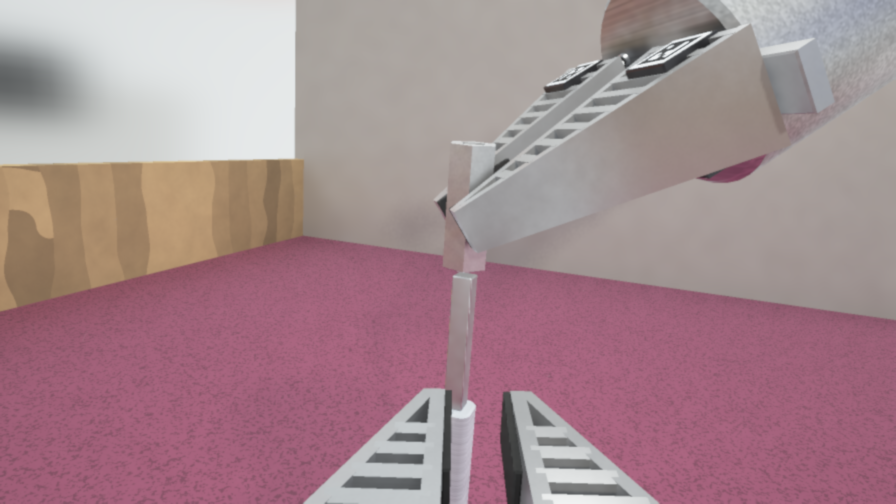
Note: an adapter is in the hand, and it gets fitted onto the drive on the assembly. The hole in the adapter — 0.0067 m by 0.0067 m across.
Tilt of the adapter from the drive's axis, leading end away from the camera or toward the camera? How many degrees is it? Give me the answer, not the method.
away, 4.4°
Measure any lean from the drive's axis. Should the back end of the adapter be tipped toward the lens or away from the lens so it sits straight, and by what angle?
Away from the lens, 4.4°
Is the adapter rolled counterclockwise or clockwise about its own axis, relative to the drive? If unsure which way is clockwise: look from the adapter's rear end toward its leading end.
counterclockwise
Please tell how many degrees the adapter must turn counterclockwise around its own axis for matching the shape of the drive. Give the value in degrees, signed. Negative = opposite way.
-15.9
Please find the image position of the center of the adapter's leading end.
[464, 265]
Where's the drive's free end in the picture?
[465, 275]
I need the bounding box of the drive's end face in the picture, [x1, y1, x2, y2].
[452, 271, 477, 278]
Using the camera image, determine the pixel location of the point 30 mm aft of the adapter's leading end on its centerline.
[471, 170]
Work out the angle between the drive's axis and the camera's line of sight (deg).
75.6°
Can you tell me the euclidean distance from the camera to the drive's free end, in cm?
16.6 cm
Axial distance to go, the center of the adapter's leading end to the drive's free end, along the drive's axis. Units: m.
0.0026 m
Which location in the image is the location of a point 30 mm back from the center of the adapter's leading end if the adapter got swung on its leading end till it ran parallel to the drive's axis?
[471, 169]
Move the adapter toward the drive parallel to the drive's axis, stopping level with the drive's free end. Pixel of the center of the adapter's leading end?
[463, 273]
